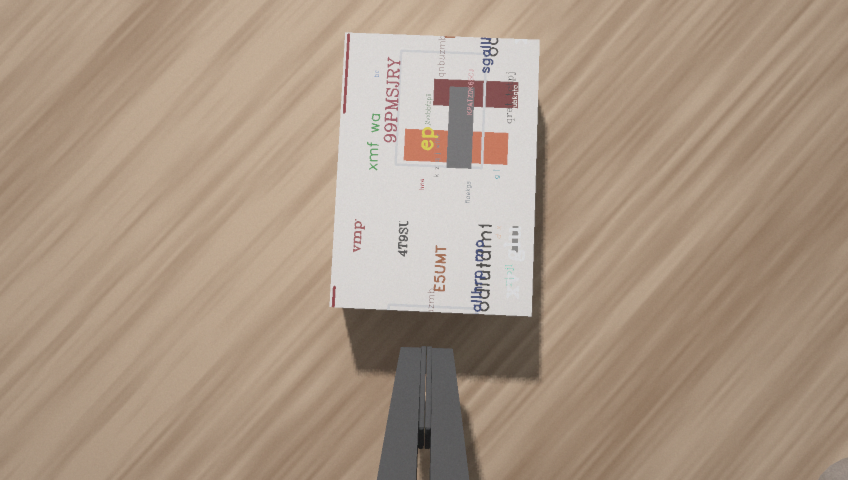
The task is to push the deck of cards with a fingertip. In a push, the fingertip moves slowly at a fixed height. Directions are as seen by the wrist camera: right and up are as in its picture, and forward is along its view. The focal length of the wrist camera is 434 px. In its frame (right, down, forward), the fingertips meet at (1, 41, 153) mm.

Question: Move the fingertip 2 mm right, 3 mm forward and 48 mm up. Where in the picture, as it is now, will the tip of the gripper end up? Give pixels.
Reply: (433, 221)

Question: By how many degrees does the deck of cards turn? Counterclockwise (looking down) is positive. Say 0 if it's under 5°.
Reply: 0

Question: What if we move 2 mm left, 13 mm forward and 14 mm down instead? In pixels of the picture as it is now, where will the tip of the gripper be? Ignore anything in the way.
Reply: (420, 384)
